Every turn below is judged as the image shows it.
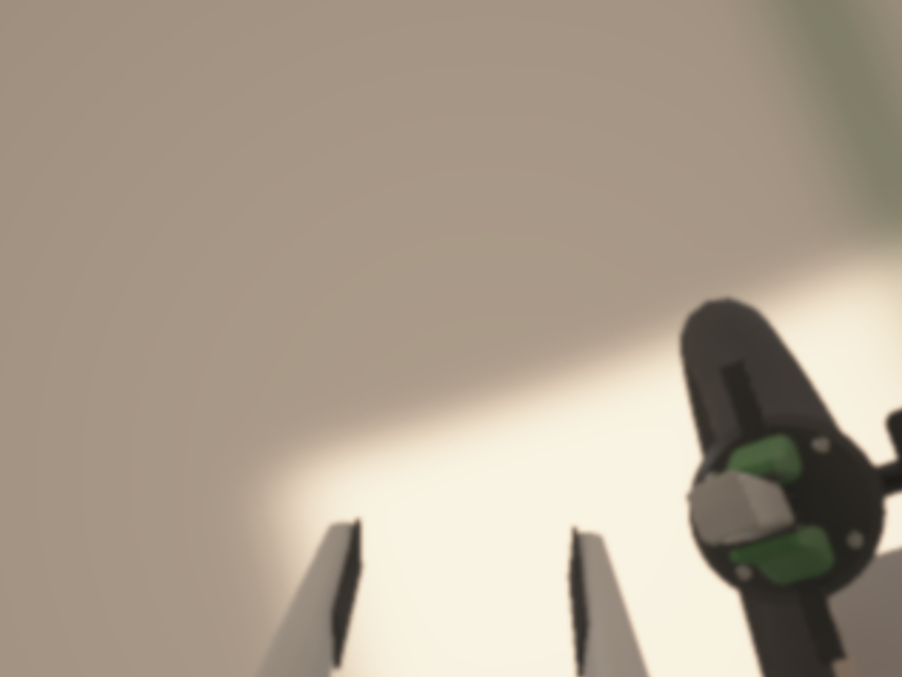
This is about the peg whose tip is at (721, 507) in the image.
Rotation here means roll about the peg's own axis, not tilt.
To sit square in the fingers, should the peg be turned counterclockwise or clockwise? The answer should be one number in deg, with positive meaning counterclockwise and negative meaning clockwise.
-4
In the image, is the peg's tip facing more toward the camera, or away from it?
toward
